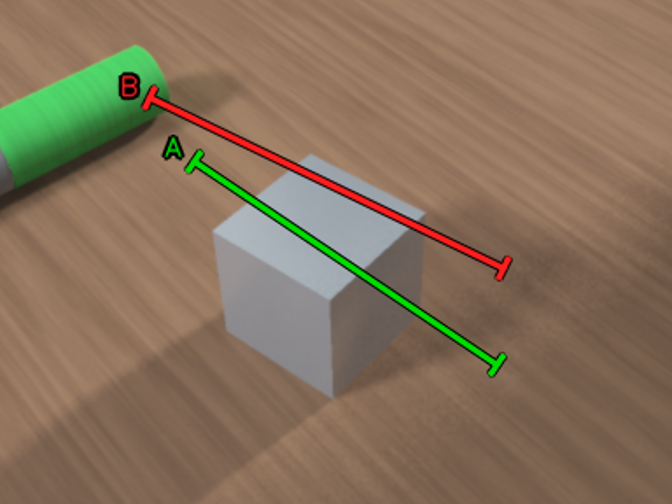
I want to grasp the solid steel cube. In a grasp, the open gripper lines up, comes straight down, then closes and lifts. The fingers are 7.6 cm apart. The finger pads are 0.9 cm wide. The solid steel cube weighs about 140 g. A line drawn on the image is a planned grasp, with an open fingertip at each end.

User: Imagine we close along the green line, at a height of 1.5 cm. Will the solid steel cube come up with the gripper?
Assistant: Yes.
